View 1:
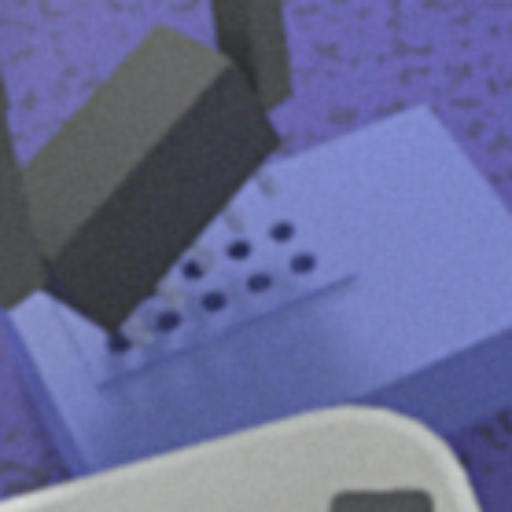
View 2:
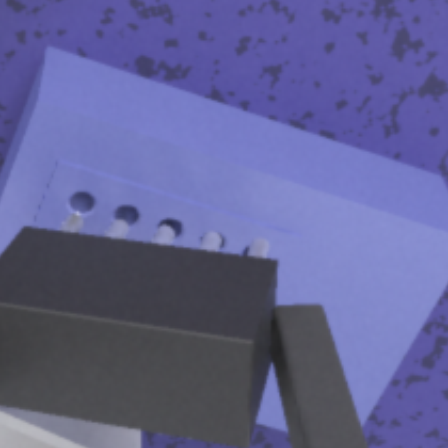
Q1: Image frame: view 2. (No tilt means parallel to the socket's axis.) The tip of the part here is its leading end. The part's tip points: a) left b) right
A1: b

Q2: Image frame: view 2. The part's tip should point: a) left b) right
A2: a

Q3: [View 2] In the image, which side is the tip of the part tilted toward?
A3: Right

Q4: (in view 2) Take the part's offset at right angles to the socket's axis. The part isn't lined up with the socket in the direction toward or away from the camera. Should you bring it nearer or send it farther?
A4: Farther

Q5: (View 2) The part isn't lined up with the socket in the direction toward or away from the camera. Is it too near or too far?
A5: Too near

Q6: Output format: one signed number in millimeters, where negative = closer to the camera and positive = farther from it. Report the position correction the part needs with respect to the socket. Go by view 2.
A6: 3

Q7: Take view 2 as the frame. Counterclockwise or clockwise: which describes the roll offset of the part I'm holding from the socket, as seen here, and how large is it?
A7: Counterclockwise, 21°.

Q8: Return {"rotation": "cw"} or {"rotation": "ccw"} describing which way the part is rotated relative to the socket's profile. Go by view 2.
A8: {"rotation": "ccw"}

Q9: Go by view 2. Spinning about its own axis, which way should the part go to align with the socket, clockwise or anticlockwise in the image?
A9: It should go clockwise.

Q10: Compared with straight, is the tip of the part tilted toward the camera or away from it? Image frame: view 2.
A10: The tip is tilted 8° away from the camera.

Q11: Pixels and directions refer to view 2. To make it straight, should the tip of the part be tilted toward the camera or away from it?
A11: The tip should be tilted 8° toward the camera.

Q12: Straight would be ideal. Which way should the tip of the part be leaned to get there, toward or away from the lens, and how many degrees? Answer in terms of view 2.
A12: Toward the lens, 8°

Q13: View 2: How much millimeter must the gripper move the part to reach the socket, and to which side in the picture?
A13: 1 mm to the left
